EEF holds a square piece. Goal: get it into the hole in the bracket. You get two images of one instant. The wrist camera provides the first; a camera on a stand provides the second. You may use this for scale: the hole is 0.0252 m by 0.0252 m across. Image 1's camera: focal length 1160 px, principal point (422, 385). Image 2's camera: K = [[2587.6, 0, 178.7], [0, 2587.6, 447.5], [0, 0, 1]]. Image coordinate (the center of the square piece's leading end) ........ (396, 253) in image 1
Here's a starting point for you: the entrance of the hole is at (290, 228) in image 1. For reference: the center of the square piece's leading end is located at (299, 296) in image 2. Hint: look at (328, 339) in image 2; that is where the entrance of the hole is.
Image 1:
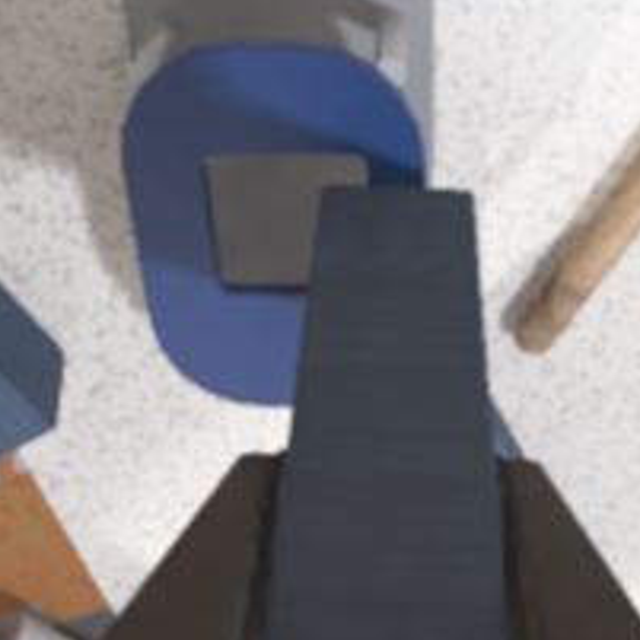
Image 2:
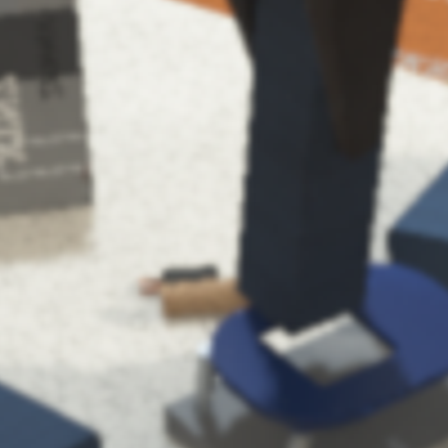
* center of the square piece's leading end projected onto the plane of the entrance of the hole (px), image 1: (396, 252)
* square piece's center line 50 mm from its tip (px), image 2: (316, 133)
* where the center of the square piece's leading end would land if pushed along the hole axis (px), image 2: (299, 297)
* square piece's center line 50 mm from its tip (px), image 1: (390, 455)
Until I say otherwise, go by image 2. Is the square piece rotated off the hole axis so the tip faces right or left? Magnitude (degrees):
0.0°
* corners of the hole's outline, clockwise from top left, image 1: (203, 158), (365, 158), (369, 293), (220, 293)
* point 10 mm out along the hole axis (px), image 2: (332, 307)
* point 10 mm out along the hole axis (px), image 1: (284, 261)
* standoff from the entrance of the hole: 0.0001 m
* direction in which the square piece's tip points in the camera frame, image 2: [-0.05, 0.75, 0.66]
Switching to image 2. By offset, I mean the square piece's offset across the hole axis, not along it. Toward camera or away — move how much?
15.7 mm toward the camera.
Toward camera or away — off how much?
15.7 mm away from the camera.
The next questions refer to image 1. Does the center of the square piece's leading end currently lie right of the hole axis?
yes
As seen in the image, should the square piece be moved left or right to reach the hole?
Left
